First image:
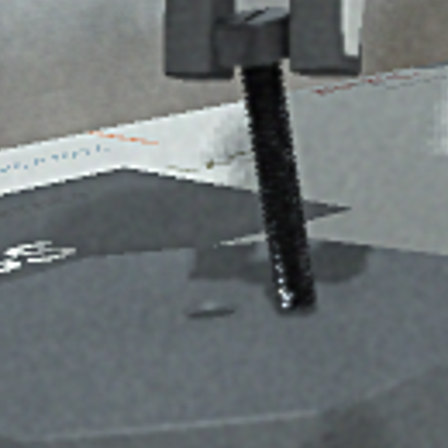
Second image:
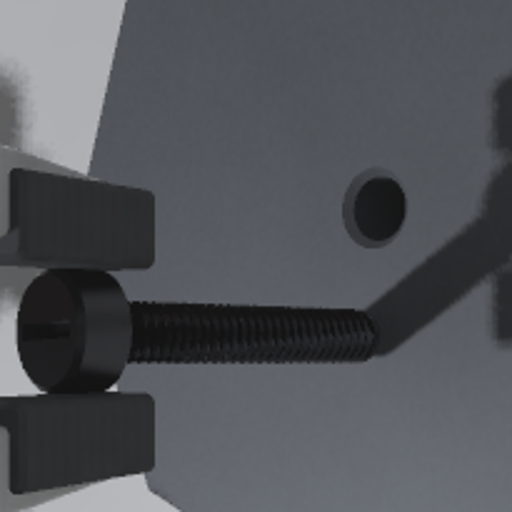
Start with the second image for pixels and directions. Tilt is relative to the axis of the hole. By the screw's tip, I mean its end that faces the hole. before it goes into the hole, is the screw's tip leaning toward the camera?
yes
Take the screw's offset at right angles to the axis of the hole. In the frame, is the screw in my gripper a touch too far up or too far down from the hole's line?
down
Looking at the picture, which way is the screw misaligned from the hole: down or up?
Down
